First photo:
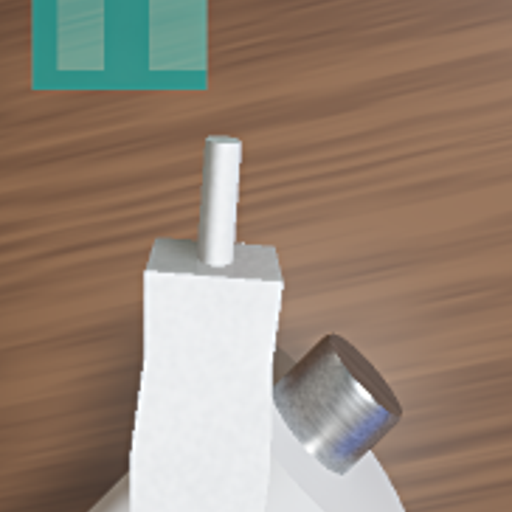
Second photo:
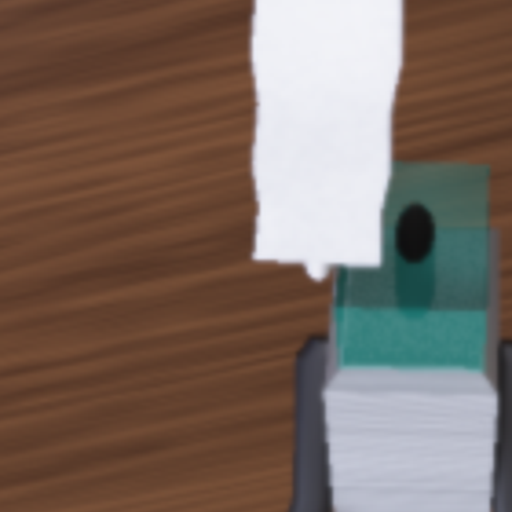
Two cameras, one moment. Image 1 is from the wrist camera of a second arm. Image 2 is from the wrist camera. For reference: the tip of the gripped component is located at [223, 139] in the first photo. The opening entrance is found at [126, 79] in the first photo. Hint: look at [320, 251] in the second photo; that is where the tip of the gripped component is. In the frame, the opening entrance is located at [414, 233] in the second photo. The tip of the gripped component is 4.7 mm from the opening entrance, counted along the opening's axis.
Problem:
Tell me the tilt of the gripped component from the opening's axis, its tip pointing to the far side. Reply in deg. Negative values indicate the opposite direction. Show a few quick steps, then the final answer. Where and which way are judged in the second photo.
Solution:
Tip at [320, 251]
30 mm back along its center line: [329, 48]
If it were straight, that would be at [303, 34]
The difference has a component of 13.7 px to the near side
At about 8.92 px/mm, that's 13.7 / 8.92 = 1.5 mm
Its back end leans asin(1.5 / 30) = 3° that way, so its tip points to the far side
Answer: 3

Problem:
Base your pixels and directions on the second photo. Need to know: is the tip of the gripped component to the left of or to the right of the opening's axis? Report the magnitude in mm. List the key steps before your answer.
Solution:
Tip at [320, 251], opening at [414, 233]
Gap along the axis ≈ 4.7 mm
Pushed straight in, it lands at [322, 279]
Its miss has a component of 94.3 px left
Scale that way ≈ 10.13 px/mm
Offset = 94.3 / 10.13 = 9.3 mm
Answer: 9.3 mm left

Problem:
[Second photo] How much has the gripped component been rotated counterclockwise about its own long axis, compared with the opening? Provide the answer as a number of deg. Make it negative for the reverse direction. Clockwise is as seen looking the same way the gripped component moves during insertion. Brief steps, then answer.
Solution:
Across its tip, its midline runs from [303, 250] to [336, 251]
Matched to the opening, that would run from [303, 249] to [336, 252]
So it's rolled about 1° counterclockwise
Answer: 1

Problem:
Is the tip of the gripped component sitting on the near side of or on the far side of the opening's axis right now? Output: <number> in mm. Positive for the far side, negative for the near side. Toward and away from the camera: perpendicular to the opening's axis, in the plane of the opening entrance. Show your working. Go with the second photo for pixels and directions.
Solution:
The second photo: tip at [320, 251], opening at [414, 233]
The first photo: tip at [223, 139], opening at [126, 79]
Let g be the gap along the axis, d the offset away from the second photo's camera, and s the offset to the right in the second photo
s ≈ -9.3 mm
In the second photo it looks -1.6 mm out along the axis: 0.59 g + 0.8 d + 0.04 s = -1.6
In the first photo it looks 5.3 mm out along the axis: 1.0 g - 0.09 d - 0.01 s = 5.3
Solving: g = 4.8 mm, d = -5.0 mm
Answer: -5.0
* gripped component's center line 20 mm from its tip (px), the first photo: [206, 376]
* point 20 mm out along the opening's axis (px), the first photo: [125, 300]
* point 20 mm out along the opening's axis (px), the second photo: [414, 101]
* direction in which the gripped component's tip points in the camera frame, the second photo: [-0.11, 0.63, 0.77]
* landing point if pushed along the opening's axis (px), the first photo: [223, 85]
